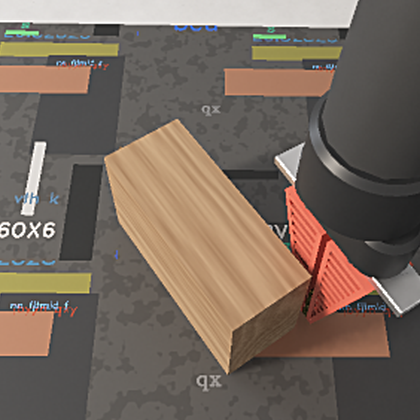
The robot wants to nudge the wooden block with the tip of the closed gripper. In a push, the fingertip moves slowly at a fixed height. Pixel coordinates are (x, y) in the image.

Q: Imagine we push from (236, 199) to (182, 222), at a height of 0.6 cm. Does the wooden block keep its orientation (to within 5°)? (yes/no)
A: no
